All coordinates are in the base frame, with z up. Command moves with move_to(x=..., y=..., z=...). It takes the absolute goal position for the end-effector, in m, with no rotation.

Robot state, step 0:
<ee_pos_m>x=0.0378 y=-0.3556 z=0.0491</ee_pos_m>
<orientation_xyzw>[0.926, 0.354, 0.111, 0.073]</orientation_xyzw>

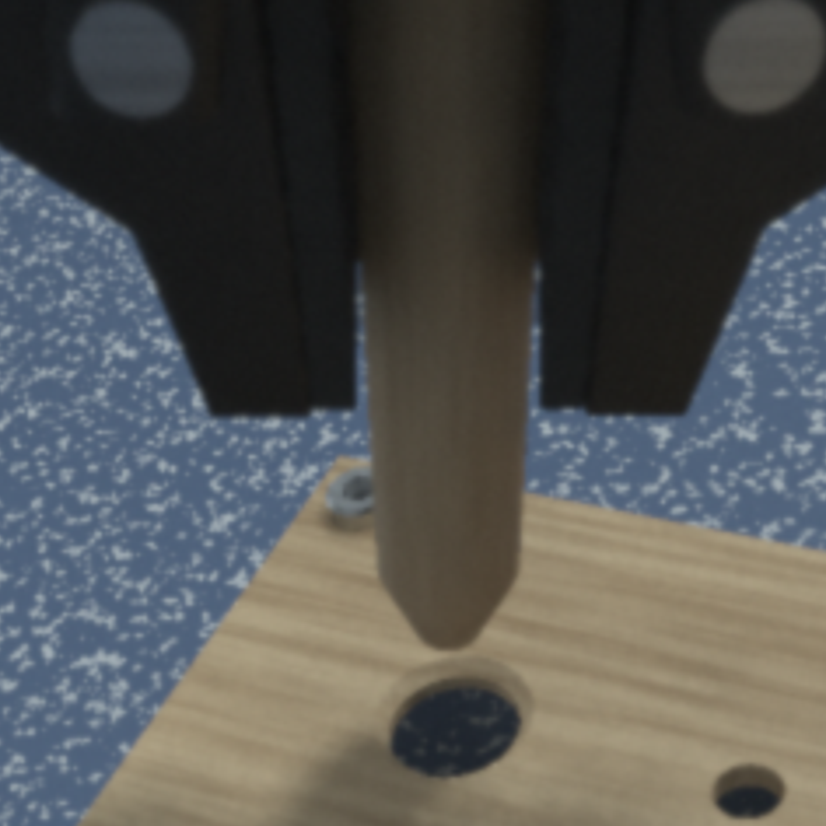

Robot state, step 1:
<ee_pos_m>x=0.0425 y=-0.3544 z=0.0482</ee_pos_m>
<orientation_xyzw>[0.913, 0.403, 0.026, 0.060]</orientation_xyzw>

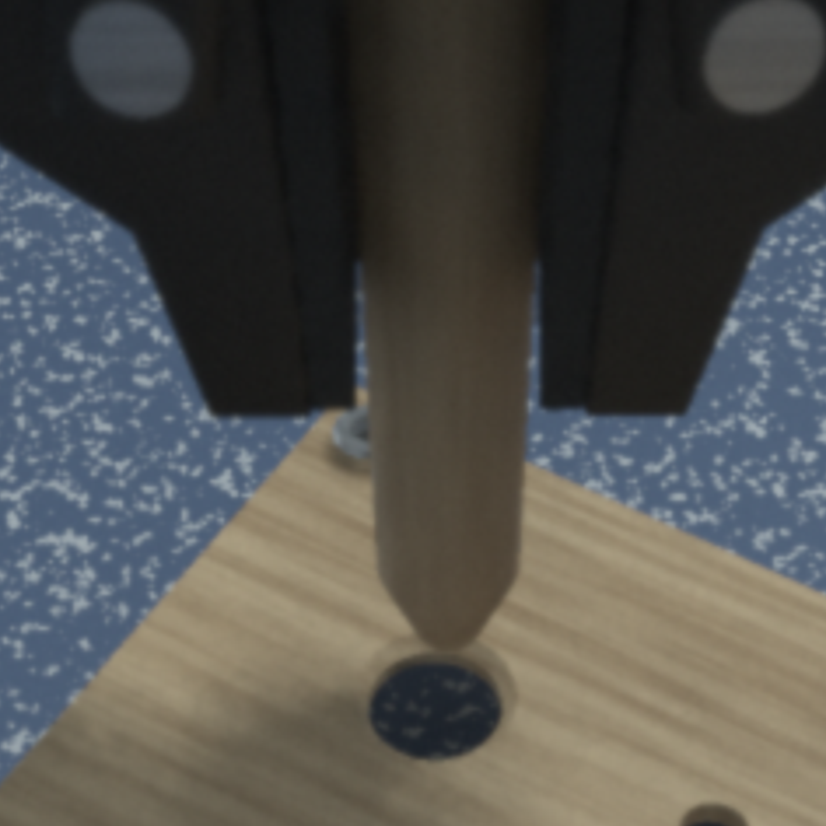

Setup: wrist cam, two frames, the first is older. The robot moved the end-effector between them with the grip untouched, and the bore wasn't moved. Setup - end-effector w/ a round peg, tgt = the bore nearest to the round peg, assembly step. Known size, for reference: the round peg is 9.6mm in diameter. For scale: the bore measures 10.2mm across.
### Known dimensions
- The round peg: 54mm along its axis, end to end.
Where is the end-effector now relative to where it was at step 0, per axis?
x=0.0047 y=0.0012 z=-0.0009
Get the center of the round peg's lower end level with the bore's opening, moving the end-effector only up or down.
move_to(x=0.0425, y=-0.3544, z=0.0413)
